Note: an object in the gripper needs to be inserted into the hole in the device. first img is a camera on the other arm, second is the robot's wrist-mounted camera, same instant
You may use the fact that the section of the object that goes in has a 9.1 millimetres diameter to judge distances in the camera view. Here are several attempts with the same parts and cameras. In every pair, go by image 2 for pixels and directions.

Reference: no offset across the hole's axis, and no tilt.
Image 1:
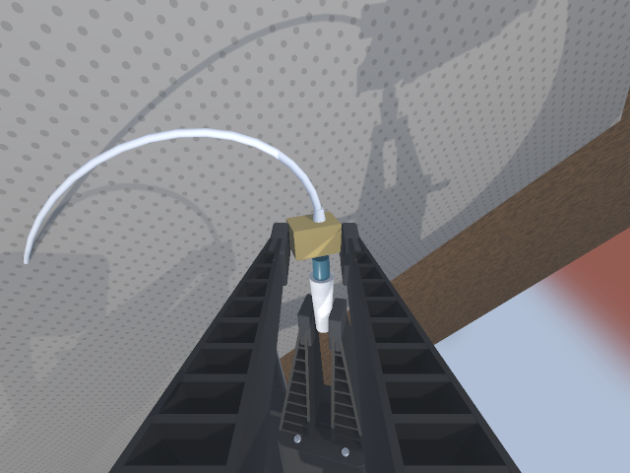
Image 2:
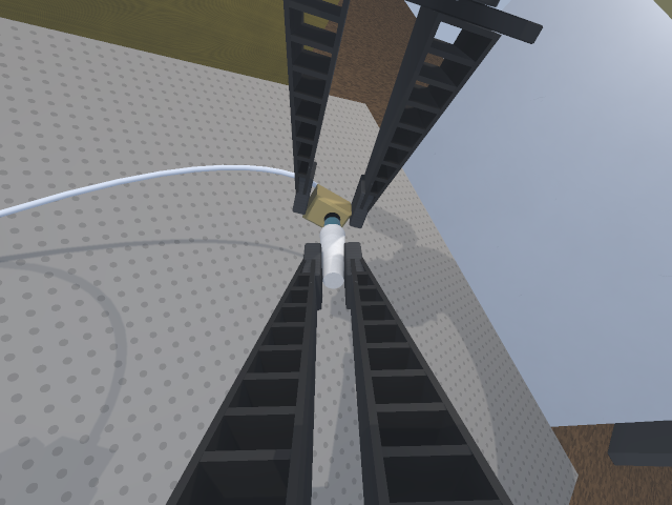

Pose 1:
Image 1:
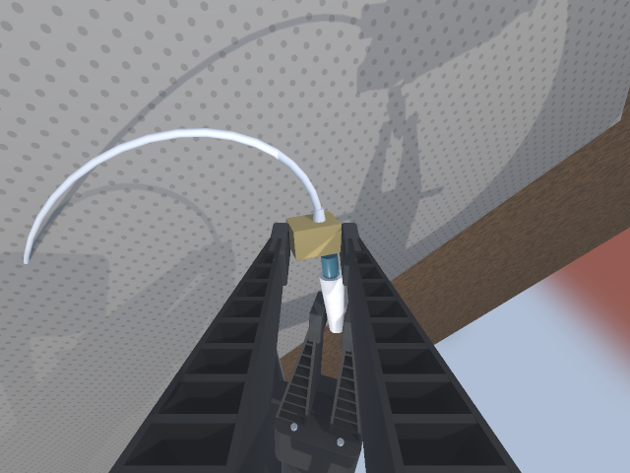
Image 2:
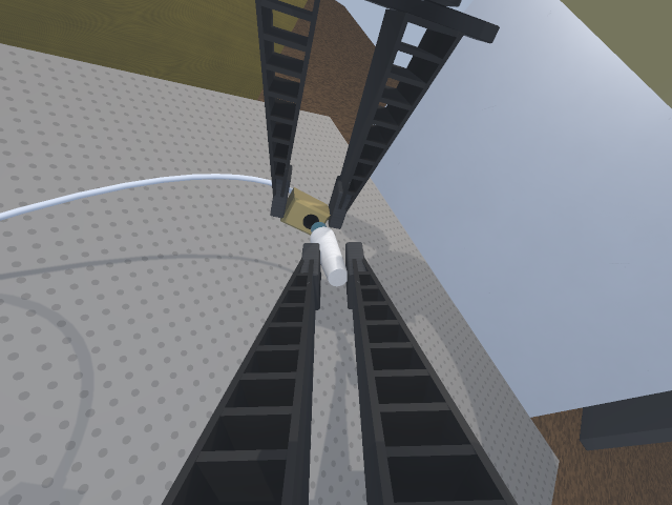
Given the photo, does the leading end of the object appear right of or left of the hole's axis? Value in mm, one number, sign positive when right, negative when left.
+3.6
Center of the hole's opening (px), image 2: (311, 221)
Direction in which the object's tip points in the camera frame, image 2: [-0.22, -0.49, 0.85]

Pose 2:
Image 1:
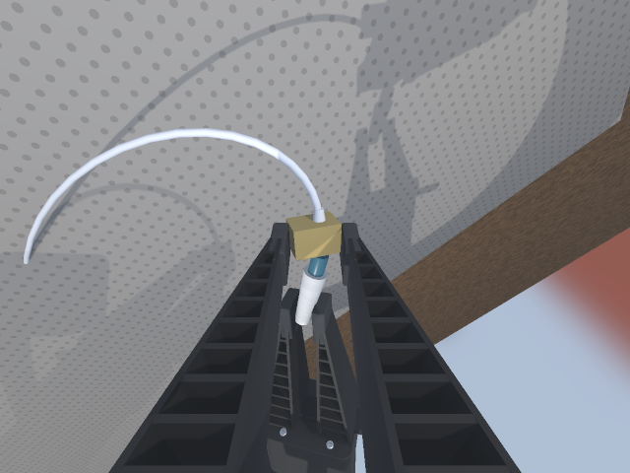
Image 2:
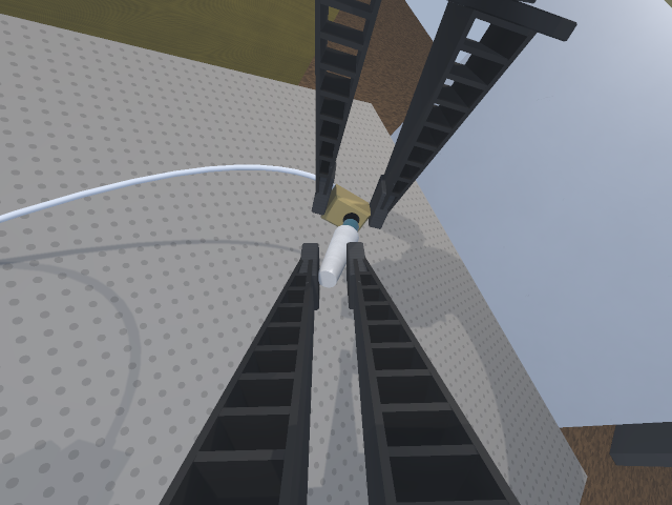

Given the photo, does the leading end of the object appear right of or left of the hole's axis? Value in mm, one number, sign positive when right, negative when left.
-0.4
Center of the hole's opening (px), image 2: (351, 220)
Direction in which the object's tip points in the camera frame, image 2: [0.25, -0.54, 0.81]
